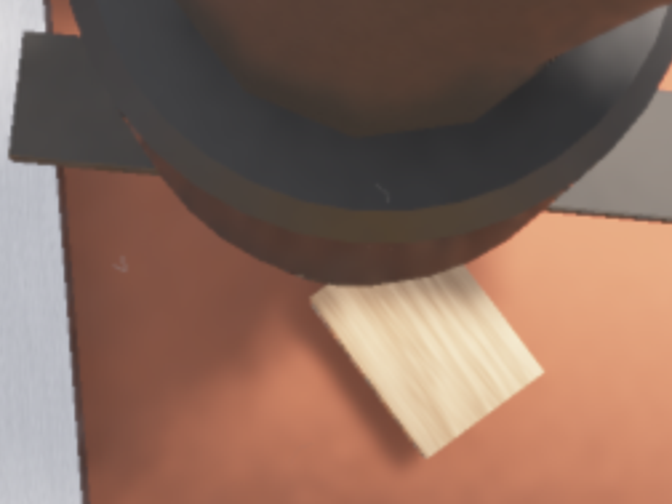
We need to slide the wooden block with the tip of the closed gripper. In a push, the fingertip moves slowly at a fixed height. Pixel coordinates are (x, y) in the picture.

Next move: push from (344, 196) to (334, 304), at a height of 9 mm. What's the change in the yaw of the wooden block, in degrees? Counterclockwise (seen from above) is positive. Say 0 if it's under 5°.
28
